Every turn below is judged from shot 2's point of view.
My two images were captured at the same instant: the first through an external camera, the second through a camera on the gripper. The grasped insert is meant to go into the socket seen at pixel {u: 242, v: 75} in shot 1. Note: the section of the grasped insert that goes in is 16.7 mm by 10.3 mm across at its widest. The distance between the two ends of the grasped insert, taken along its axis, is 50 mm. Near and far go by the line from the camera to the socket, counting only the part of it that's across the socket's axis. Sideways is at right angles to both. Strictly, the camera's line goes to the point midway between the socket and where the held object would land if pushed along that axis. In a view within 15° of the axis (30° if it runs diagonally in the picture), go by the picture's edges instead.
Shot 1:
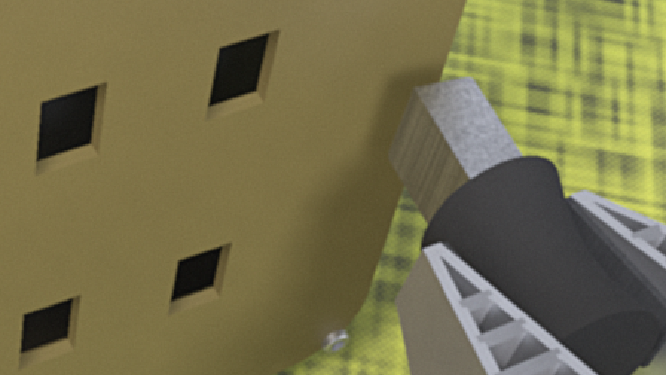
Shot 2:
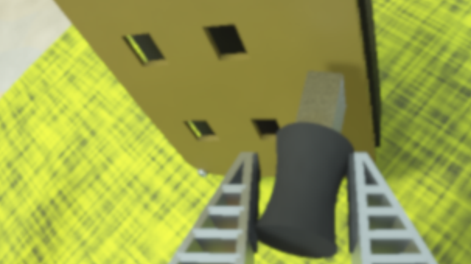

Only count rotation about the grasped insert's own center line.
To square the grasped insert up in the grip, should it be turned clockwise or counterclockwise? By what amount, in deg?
clockwise, 8°

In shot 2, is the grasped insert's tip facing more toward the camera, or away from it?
away

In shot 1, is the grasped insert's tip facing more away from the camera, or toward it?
away

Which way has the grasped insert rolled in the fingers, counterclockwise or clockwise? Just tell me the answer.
counterclockwise
